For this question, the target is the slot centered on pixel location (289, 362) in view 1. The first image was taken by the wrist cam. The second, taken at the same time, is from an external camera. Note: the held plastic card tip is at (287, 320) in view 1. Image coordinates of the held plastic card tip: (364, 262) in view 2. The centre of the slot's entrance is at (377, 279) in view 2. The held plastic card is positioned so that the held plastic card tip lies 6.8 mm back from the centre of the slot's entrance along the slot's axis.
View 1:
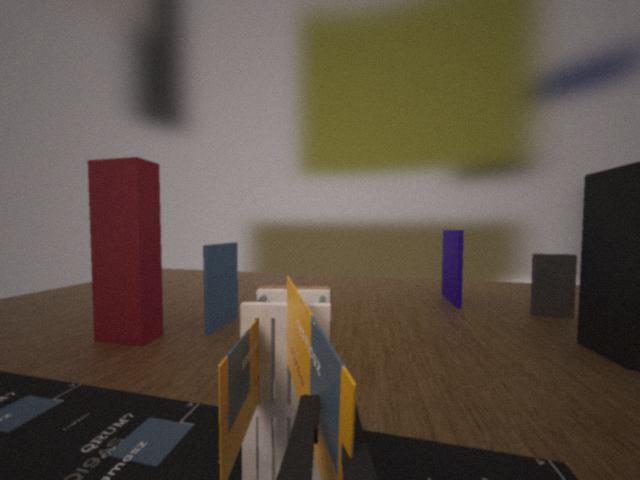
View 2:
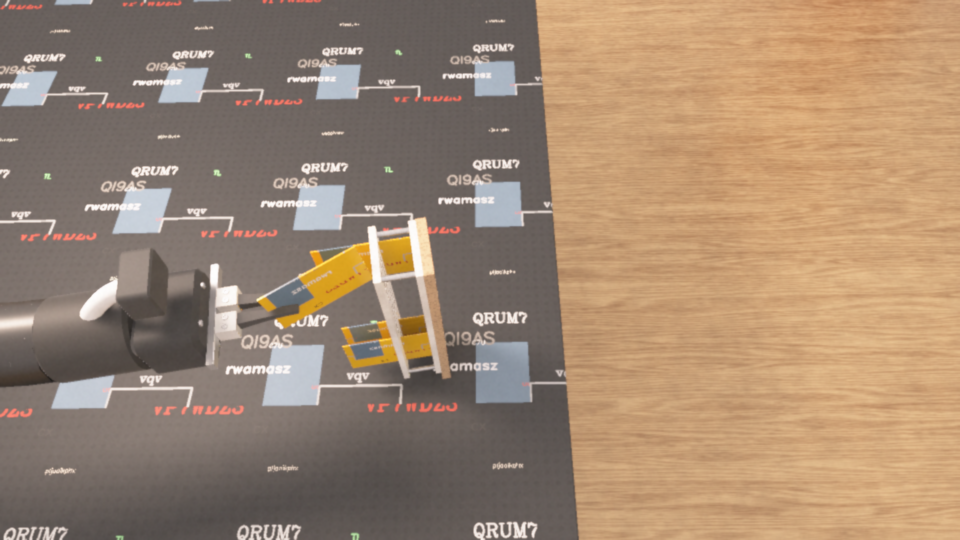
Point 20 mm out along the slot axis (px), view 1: (283, 382)
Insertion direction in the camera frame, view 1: [0.03, -0.04, 1.00]
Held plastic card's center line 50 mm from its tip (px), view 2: (310, 292)
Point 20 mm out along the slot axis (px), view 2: (355, 282)
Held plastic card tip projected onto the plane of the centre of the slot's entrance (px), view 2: (372, 261)
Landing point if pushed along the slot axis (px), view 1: (289, 316)

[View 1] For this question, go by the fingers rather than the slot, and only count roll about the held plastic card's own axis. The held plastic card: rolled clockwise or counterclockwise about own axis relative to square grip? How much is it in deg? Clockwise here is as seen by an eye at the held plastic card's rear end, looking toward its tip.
Clockwise, 1°

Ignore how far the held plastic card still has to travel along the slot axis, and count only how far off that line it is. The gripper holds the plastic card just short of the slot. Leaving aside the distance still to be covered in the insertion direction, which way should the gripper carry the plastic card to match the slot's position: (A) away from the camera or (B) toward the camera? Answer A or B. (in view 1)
A

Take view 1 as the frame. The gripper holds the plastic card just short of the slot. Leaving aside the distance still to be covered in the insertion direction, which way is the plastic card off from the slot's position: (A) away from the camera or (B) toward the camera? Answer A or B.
B

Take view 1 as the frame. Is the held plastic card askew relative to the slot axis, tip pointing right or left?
Left

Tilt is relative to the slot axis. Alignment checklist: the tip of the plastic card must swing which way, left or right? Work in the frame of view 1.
right

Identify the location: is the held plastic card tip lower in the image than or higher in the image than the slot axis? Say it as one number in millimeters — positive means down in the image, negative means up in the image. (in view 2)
-15.4

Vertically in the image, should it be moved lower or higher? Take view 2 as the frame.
Lower
